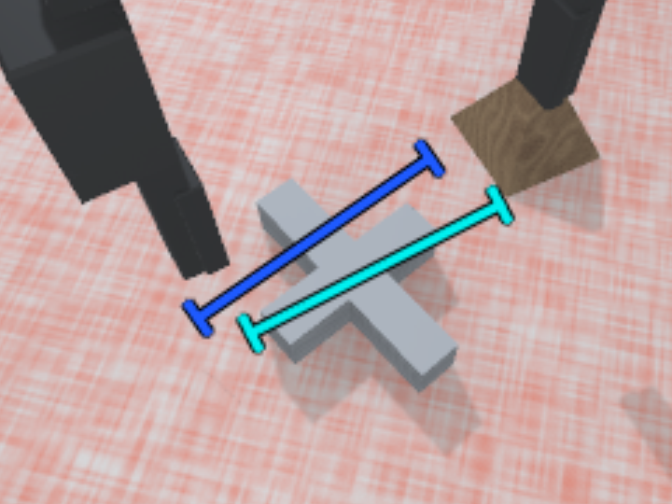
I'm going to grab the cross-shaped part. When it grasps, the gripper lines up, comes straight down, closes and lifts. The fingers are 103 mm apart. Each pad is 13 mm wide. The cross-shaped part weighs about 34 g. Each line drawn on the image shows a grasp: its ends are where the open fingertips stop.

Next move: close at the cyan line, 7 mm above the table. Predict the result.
It's held firmly, and lifts cleanly.
